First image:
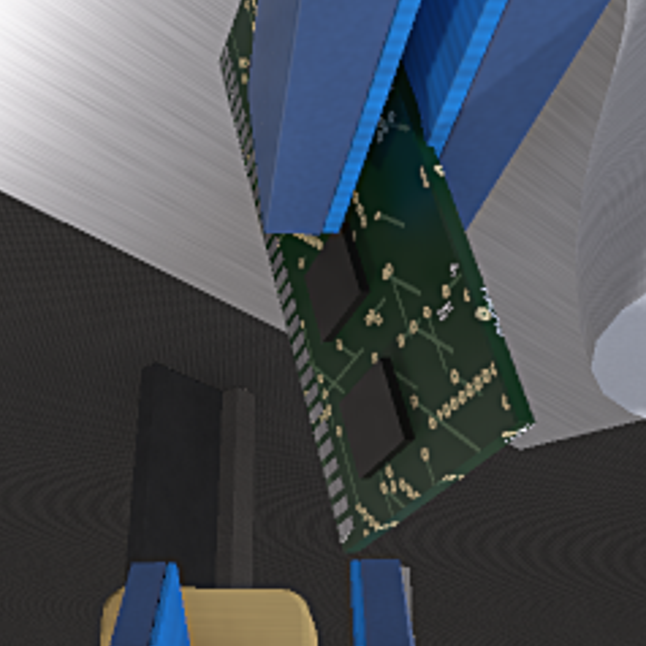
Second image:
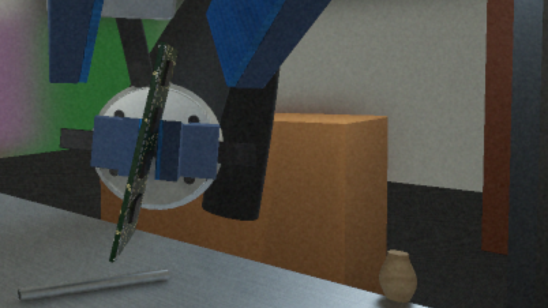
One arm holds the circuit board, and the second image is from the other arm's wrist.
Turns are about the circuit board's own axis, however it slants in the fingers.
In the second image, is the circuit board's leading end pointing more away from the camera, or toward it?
Toward
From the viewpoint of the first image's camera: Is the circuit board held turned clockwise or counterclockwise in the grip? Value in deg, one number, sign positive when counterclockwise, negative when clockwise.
9
